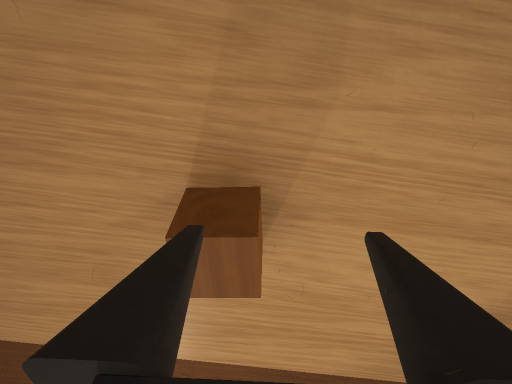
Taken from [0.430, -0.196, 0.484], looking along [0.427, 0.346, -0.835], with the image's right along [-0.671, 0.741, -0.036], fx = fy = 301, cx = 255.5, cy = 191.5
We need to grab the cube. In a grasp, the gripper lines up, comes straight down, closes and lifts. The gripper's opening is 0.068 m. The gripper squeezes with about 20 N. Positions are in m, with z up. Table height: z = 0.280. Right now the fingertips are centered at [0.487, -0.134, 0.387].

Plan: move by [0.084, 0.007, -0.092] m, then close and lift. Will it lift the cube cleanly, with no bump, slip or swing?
No.

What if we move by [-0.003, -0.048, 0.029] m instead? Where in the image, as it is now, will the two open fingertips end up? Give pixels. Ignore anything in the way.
[59, 200] and [297, 208]

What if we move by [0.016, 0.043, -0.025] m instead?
[255, 256] and [376, 260]

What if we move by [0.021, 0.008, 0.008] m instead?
[185, 278] and [340, 284]

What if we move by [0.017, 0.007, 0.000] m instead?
[194, 258] and [344, 264]
